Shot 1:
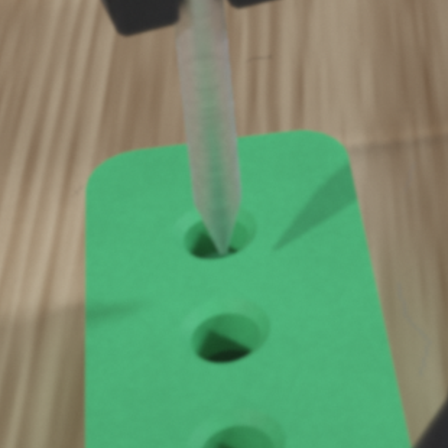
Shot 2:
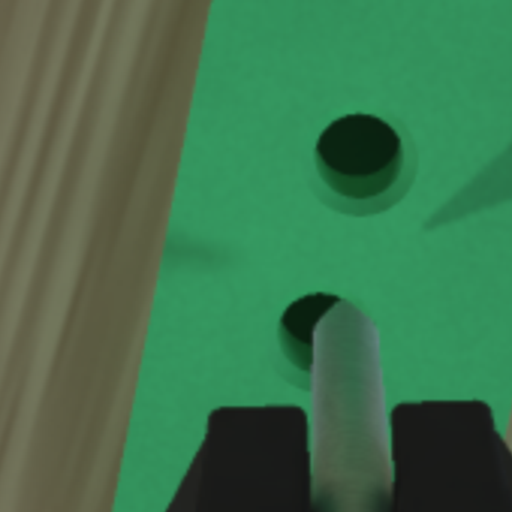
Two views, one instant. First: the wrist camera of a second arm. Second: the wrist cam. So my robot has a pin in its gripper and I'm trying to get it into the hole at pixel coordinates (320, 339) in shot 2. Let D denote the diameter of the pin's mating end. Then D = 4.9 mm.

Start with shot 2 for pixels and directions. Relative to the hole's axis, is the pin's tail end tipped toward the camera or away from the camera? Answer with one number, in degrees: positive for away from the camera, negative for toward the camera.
-1
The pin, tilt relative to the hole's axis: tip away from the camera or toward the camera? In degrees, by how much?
away, 1 degree
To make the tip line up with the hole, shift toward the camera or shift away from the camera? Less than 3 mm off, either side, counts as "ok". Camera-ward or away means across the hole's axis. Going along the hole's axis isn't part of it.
away
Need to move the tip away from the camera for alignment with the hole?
yes
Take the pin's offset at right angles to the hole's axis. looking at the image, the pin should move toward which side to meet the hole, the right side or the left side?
the left side
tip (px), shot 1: x=223, y=252
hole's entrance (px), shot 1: x=224, y=330
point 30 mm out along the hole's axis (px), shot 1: x=202, y=101
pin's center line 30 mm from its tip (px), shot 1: x=199, y=15
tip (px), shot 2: x=343, y=302
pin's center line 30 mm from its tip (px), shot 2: x=352, y=488
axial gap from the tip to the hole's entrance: 6 mm
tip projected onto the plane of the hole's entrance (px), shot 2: x=342, y=275
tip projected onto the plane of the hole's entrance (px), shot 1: x=226, y=290
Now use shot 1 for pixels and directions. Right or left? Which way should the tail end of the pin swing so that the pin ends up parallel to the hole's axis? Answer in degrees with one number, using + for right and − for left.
0
